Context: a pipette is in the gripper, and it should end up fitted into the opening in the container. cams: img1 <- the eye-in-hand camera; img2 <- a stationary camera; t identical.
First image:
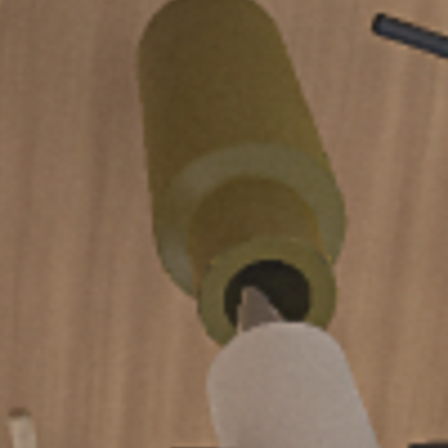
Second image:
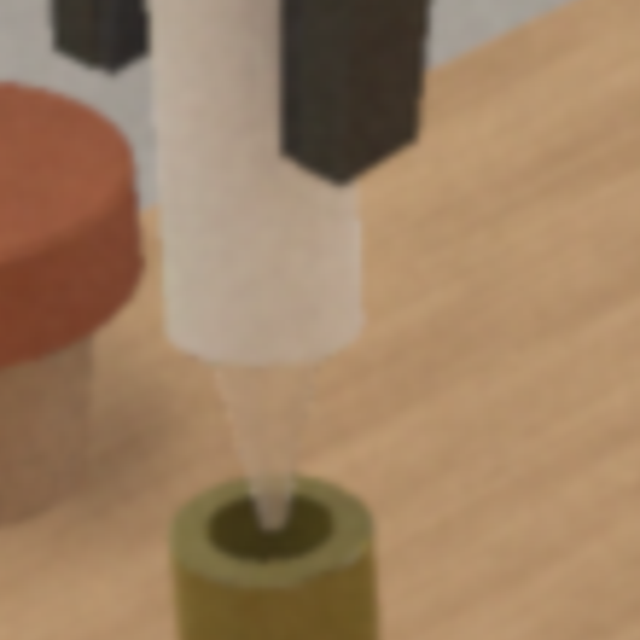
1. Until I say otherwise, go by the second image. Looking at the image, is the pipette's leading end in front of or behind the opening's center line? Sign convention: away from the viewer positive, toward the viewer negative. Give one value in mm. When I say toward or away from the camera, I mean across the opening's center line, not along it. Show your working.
The second image: leading end at (272, 524), opening at (270, 527)
The first image: leading end at (249, 293), opening at (267, 299)
Let g be the gap along the axis, d the offset away from the second image's camera, and s the offset to the right in the second image
s ≈ 0.2 mm
In the second image it looks 0.2 mm out along the axis: 0.84 g + 0.54 d = 0.2
In the first image it looks -2.1 mm across the axis (right is positive): 0.53 d - 0.85 s = -2.1
Solving: g = 2.6 mm, d = -3.6 mm
Answer: -3.6

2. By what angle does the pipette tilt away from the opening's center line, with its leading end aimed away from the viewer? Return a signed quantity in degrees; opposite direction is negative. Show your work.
If it were straight, the pipette would be seen about 57° from end-on
It's seen about 65° from end-on
Its rear end leans 65 - 57 = 8° away from the viewer, so its leading end points toward the viewer
Answer: -8
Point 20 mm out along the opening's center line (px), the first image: (285, 373)
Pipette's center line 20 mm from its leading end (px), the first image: (278, 384)
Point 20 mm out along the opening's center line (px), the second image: (255, 337)
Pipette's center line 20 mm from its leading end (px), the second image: (264, 318)
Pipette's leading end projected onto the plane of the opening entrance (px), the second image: (274, 548)
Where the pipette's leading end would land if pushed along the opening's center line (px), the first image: (248, 284)
